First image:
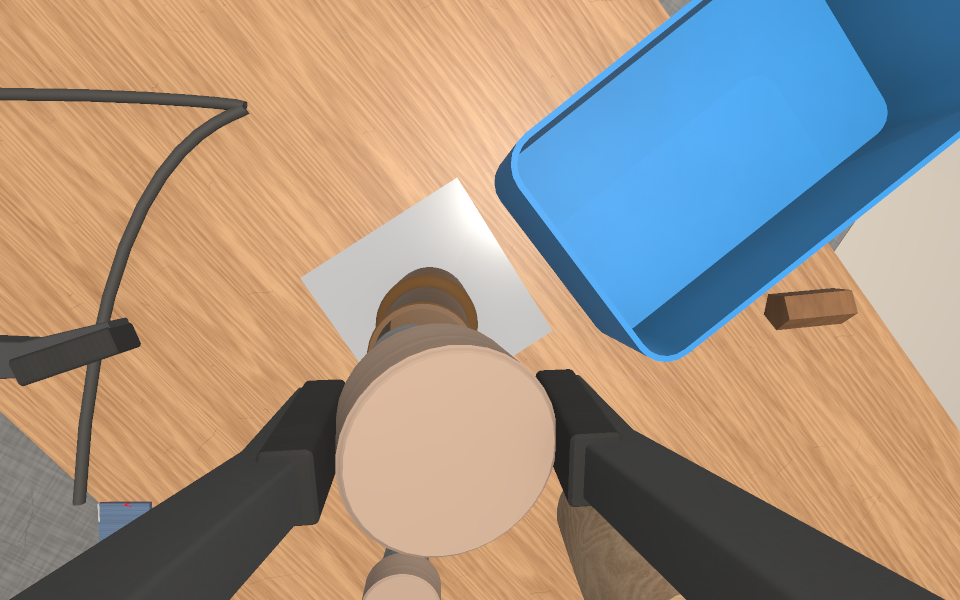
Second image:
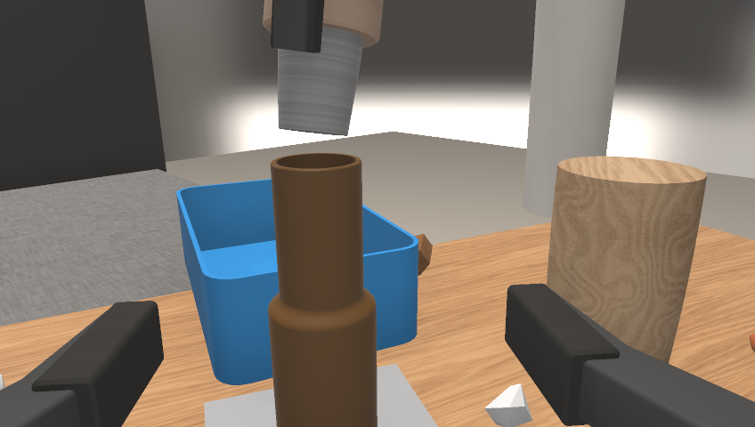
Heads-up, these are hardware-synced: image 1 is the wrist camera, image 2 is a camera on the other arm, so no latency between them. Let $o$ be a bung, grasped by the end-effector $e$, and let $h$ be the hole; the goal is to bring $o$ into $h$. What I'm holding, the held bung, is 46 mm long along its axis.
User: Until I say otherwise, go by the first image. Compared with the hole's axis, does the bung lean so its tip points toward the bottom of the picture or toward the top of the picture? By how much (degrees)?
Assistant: up, 4 deg
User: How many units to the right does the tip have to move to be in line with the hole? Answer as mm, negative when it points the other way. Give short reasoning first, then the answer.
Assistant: Tip at [411, 367], hole at [422, 357]
Gap along the axis ≈ 9.4 mm
Pushed straight in, it lands at [413, 358]
Its miss has a component of 9.2 px to the left
Scale that way ≈ 3.85 px/mm
Offset = 9.2 / 3.85 = 2.4 mm
Answer: 2.4
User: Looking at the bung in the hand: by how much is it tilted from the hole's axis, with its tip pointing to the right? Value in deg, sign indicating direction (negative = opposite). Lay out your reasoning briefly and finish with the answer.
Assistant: Tip at [411, 367]
30 mm back along its center line: [435, 416]
If it were straight, that would be at [402, 408]
The difference has a component of 32.5 px to the right
At about 5.54 px/mm, that's 32.5 / 5.54 = 5.9 mm
Its rear end leans asin(5.9 / 30) = 11° that way, so its tip points to the left
Answer: -11
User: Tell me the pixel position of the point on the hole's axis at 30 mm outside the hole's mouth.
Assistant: [418, 391]
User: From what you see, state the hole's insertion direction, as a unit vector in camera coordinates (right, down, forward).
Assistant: [-0.09, -0.11, 0.99]
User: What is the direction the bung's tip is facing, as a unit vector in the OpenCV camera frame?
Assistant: [-0.28, -0.17, 0.94]
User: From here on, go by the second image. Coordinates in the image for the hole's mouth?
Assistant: [316, 160]
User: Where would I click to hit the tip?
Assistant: [313, 132]
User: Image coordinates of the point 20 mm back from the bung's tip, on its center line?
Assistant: [319, 66]
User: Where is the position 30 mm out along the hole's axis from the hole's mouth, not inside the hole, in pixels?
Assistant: [312, 62]
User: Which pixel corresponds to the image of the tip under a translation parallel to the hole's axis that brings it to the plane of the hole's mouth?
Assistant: [314, 161]
